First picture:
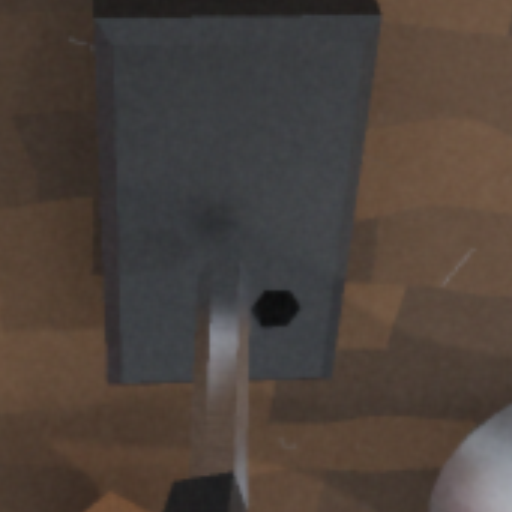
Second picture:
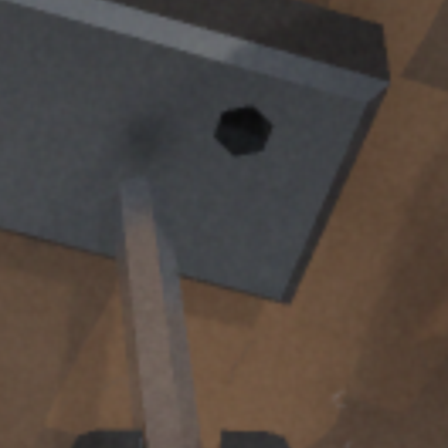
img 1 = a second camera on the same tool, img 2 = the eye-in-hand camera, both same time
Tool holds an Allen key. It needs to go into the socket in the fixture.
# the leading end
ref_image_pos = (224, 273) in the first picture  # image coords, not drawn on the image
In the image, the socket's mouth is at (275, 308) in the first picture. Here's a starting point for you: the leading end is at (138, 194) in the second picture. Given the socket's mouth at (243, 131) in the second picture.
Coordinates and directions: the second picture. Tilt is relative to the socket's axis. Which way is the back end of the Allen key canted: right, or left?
It's canted right.
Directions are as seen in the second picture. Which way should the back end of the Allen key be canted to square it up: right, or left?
It should be canted left.
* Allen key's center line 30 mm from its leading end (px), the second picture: (166, 433)
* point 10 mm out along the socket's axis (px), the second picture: (242, 188)
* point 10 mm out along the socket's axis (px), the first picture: (286, 364)
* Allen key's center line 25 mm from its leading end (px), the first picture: (218, 460)
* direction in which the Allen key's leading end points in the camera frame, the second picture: [-0.07, -0.81, 0.58]
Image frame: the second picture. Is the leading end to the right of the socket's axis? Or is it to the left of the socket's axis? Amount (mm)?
left, 9.7 mm
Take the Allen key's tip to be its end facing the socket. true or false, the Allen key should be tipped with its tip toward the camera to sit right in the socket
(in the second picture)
false
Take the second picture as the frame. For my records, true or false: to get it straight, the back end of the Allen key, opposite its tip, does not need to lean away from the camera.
True
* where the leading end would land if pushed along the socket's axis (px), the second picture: (141, 167)
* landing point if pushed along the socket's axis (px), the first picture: (220, 247)
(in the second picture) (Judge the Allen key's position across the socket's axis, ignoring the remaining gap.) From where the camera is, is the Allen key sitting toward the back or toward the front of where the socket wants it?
back
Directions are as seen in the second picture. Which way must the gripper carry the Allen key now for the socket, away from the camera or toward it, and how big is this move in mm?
Toward the camera, 4.4 mm.
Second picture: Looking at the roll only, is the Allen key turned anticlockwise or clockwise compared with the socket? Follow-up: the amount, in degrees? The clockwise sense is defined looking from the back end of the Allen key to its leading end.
clockwise, 2°
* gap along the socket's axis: 4.9 mm
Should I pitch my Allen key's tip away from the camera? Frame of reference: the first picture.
Yes.
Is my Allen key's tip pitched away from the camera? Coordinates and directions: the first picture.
No.
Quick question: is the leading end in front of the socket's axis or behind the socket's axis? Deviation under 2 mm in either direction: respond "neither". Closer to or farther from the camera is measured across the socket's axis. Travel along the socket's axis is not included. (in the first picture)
in front
